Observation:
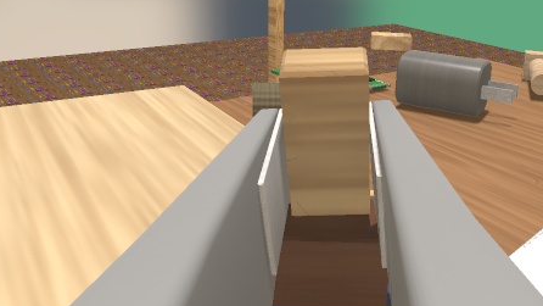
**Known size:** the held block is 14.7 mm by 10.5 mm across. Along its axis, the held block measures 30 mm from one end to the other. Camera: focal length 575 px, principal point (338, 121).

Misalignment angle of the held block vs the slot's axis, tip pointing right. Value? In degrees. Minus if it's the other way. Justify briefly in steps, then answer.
Tip at (331, 200)
30 mm back along its center line: (324, 61)
If it were straight, that would be at (337, 50)
The difference has a component of 12.9 px left
At about 5.7 px/mm, that's 12.9 / 5.7 = 2.3 mm
Its tail end leans asin(2.3 / 30) = 4° that way, so its tip points right
Final answer: 4
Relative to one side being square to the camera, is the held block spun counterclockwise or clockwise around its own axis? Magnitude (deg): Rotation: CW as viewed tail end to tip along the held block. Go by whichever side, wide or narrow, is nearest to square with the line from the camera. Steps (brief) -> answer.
Across its tip, its midline runs from (297, 201) to (365, 199)
Square to the camera, that would run from (297, 201) to (364, 198)
So it's rolled about 2° clockwise
Final answer: clockwise, 2°
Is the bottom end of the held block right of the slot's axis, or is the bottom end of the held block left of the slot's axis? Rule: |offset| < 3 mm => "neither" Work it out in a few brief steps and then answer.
Tip at (331, 200), slot at (324, 216)
Gap along the axis ≈ 3.6 mm
Pushed straight in, it lands at (330, 216)
Its miss has a component of 6.1 px right
Scale that way ≈ 5.02 px/mm
Offset = 6.1 / 5.02 = 1.2 mm
Final answer: neither
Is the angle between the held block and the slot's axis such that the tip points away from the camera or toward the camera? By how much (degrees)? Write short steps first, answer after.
If it were straight, the held block would be seen about 63° from end-on
It's seen about 52° from end-on
Its tail end leans 63 - 52 = 11° toward the camera, so its tip points away from the camera
Final answer: away, 11°
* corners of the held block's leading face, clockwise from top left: (298, 187), (364, 185), (366, 214), (296, 216)
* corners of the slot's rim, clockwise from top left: (280, 198), (368, 201), (373, 235), (275, 232)
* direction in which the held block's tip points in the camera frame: [0.03, 0.86, 0.51]
